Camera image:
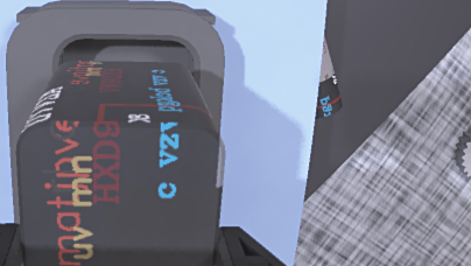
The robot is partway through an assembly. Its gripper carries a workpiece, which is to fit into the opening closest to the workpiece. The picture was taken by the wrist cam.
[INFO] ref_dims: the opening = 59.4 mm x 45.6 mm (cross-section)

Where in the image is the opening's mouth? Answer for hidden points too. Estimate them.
(125, 125)

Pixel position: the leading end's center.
(121, 151)

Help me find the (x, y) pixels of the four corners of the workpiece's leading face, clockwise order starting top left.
(54, 63), (191, 65), (182, 231), (58, 229)

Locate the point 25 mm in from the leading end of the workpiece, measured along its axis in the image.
(120, 183)

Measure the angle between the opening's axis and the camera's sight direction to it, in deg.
17

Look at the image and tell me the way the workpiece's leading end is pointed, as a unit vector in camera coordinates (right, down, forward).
[0.01, -0.42, 0.91]

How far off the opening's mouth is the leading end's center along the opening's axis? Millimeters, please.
29 mm

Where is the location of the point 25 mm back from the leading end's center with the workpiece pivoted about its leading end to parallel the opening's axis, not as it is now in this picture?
(121, 183)

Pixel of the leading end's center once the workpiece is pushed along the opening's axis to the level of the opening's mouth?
(121, 122)

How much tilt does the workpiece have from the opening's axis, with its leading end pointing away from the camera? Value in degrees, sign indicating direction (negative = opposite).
0

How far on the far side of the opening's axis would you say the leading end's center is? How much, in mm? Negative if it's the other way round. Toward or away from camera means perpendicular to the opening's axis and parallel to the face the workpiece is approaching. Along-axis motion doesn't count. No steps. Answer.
-1

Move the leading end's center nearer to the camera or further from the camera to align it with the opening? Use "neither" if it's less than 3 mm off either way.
neither

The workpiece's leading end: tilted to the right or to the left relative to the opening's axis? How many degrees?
0°

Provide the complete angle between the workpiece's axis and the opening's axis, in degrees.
0
